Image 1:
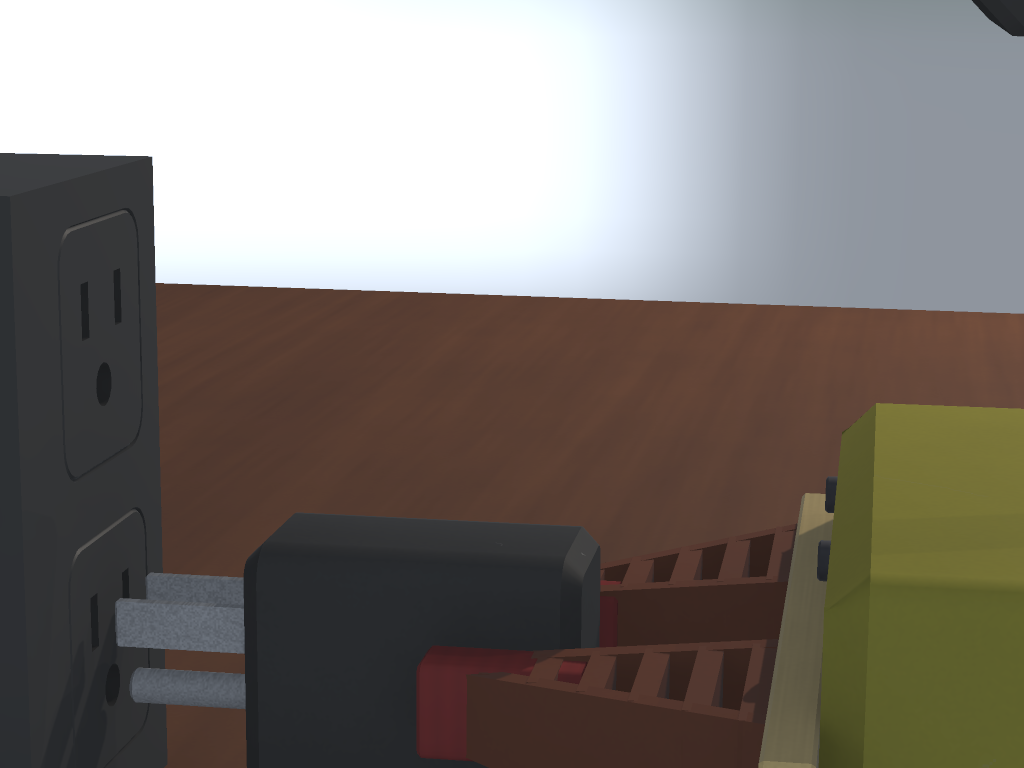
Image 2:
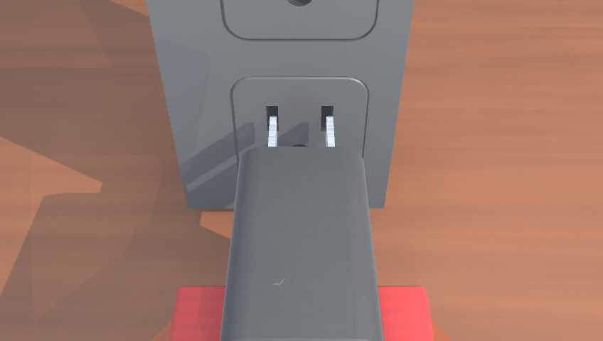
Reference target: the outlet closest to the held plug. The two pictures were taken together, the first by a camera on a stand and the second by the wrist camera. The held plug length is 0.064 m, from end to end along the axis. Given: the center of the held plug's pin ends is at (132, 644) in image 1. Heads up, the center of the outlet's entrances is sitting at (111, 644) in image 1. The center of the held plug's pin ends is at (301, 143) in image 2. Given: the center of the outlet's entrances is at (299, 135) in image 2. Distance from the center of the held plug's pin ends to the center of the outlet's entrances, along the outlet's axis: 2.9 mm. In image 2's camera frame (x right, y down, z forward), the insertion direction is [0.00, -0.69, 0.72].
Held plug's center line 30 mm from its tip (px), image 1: (344, 656)
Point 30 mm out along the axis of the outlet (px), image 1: (322, 657)
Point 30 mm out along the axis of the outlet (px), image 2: (299, 232)
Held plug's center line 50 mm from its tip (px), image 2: (301, 333)
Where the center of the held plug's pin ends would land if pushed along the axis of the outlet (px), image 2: (301, 134)
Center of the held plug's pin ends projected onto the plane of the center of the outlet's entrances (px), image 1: (112, 642)
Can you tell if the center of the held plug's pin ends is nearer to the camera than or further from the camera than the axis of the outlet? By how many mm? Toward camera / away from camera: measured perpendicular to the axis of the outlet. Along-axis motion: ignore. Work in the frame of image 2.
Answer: Nearer, 0.1 mm
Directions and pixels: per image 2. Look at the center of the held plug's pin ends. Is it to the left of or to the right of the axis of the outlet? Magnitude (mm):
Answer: Right, 0.4 mm
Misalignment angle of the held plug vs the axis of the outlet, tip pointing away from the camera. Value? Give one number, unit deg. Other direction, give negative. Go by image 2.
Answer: 0.0
